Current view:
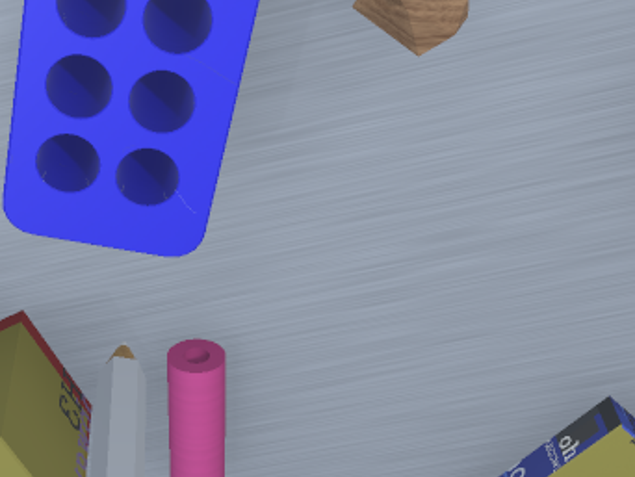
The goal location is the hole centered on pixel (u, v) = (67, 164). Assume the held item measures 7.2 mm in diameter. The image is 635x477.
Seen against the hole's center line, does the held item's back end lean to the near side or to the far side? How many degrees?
near side, 3.3°
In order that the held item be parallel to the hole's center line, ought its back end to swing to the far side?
yes
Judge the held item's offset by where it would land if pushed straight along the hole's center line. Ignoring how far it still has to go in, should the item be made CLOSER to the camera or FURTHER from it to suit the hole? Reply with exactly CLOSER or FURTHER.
FURTHER
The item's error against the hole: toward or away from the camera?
Toward
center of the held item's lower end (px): [123, 343]
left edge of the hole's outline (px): [36, 160]
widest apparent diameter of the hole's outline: 63 px
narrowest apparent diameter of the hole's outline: 57 px
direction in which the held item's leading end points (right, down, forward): [-0.01, -0.61, 0.79]
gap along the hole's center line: 81.4 mm
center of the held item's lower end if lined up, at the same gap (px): [34, 398]
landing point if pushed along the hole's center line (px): [136, 116]
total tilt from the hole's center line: 3.3°
